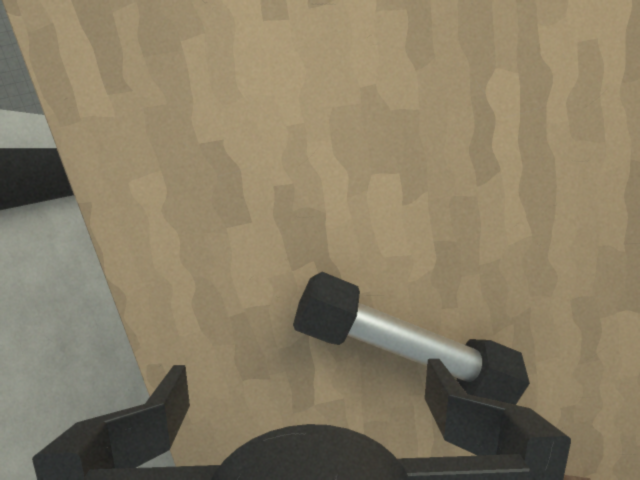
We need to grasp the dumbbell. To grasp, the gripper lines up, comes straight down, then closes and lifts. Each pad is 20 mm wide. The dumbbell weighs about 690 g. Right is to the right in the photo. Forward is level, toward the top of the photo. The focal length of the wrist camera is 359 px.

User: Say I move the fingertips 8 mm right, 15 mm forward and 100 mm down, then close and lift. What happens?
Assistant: It slips out as the fingers close.

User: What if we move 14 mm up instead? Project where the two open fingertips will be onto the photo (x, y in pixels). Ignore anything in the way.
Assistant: (176, 409) and (437, 401)

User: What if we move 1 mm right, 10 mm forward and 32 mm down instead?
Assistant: (209, 328) and (409, 323)

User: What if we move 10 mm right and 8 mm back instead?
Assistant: (212, 401) and (446, 394)

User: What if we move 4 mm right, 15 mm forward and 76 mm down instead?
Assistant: (231, 285) and (394, 283)

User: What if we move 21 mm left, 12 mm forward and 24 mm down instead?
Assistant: (156, 332) and (369, 327)

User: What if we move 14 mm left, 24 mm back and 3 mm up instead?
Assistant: (157, 440) and (392, 432)

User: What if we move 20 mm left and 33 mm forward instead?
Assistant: (129, 315) and (383, 310)

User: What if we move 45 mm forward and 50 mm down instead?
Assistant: (210, 249) and (401, 246)
